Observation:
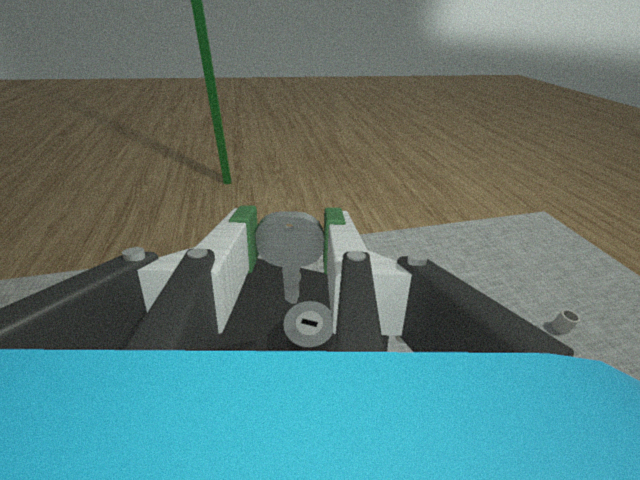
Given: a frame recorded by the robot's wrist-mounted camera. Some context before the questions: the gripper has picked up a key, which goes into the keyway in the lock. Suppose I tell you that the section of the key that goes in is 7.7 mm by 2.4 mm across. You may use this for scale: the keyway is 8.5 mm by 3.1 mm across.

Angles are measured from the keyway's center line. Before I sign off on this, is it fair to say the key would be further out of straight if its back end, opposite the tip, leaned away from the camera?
Yes
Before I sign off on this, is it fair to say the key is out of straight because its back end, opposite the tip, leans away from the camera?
Yes
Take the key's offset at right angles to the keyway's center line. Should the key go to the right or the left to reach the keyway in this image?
The right
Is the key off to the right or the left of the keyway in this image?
The left
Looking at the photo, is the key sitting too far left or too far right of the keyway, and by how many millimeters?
Too far left, 7.0 mm
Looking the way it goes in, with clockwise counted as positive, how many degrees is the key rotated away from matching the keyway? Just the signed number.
-16
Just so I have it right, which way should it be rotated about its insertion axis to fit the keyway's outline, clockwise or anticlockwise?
Clockwise
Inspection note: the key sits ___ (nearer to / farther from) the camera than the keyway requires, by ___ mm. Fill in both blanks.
Farther from, 2.9 mm
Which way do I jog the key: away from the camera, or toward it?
toward
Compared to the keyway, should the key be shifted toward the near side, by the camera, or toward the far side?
Toward the near side, 2.9 mm.
